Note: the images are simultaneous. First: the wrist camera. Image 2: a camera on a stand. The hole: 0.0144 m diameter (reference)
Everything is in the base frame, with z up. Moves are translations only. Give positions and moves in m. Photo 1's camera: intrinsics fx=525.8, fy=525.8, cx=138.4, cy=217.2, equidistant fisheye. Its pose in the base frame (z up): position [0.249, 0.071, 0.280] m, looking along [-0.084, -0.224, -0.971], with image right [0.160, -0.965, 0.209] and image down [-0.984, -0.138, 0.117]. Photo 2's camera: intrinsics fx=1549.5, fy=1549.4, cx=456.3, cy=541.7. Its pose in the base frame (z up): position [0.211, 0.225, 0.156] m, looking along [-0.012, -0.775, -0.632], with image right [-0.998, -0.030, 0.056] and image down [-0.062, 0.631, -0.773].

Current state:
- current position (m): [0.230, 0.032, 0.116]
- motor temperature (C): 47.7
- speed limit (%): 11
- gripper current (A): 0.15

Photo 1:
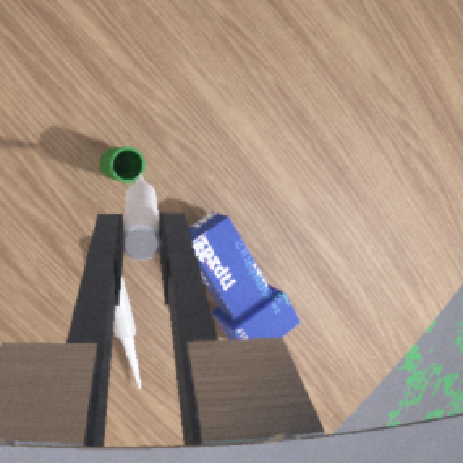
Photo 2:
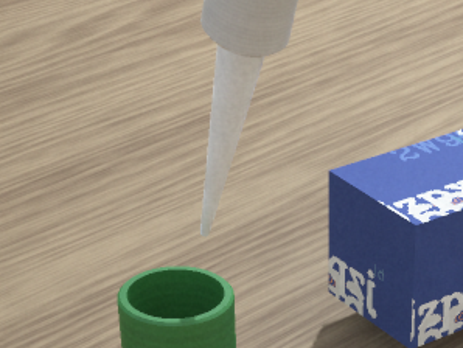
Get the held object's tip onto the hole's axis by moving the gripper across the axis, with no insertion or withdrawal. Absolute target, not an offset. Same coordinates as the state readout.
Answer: [0.234, 0.037, 0.116]
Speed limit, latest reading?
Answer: 11%
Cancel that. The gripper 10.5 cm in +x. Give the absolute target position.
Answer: [0.335, 0.032, 0.116]
